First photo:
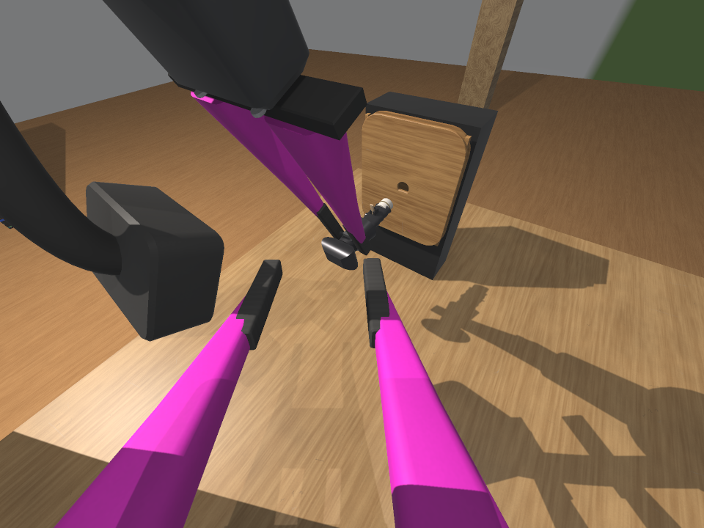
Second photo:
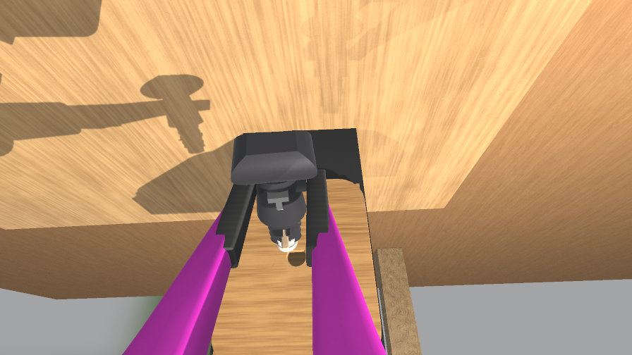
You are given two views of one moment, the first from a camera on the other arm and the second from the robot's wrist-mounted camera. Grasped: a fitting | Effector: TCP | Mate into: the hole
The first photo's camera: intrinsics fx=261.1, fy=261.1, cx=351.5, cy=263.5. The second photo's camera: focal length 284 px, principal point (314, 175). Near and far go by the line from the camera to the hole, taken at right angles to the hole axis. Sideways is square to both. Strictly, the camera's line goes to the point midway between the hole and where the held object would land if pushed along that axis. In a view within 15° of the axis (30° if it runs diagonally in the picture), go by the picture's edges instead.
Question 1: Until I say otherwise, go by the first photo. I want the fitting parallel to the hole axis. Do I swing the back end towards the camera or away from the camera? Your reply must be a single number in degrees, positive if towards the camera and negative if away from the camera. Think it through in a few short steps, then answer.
If it were straight, the fitting would be seen about 44° from end-on
It's seen about 52° from end-on
Its back end leans 52 - 44 = 8° away from the camera, so its leading end points towards the camera
So: +8
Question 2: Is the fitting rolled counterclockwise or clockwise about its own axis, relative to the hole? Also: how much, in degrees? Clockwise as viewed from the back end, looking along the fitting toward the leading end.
Counterclockwise, 6°
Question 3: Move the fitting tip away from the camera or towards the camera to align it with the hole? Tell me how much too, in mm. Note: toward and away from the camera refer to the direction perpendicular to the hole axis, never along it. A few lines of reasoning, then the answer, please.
The first photo: leading end at (387, 203), hole at (403, 188)
The second photo: leading end at (287, 242), hole at (296, 256)
Let g be the gap along the axis, d the offset away from the first photo's camera, and s the offset downward in the first photo
s ≈ 0.7 mm
In the first photo it looks 16.9 mm out along the axis: 0.64 g + 0.77 d = 16.9
In the second photo it looks -2.4 mm across the axis (right is positive): 0.8 d - 0.6 s = -2.4
Solving: g = 29.4 mm, d = -2.5 mm
So: Away, 2.5 mm
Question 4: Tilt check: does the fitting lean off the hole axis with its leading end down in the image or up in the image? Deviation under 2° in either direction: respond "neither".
Up
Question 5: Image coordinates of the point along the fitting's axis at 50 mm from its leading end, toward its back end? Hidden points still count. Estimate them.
(350, 242)
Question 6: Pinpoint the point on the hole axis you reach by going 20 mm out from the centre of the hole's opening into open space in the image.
(391, 198)
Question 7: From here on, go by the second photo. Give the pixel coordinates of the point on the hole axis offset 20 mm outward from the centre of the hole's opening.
(292, 245)
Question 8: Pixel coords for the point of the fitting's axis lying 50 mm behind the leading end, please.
(277, 180)
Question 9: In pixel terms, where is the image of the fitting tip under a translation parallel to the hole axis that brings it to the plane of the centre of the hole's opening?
(293, 259)
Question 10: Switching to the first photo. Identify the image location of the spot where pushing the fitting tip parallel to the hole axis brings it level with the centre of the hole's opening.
(405, 187)
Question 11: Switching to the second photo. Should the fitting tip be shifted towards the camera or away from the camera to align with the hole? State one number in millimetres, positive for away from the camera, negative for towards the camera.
+0.9
